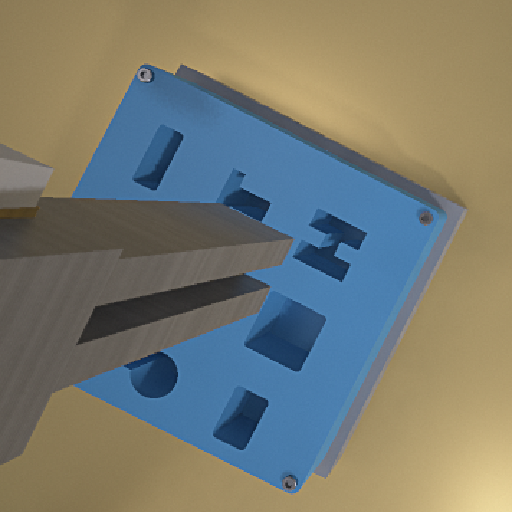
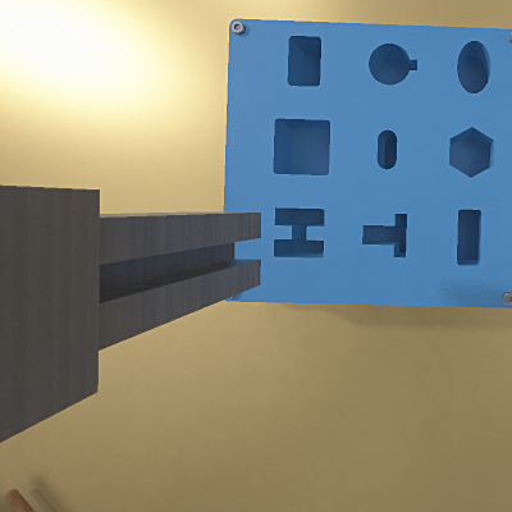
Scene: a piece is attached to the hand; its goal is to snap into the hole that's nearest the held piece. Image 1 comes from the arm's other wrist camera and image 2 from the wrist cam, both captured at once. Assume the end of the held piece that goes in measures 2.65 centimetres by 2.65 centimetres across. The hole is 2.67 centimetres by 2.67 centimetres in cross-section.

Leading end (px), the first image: (239, 257)
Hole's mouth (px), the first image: (329, 245)
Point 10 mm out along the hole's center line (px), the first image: (320, 246)
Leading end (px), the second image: (224, 248)
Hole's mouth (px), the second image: (299, 232)
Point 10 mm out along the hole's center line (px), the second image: (290, 234)
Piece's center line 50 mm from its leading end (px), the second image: (83, 274)
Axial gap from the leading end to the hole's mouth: 64.9 mm
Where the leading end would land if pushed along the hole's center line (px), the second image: (300, 234)
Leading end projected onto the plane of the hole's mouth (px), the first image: (329, 243)
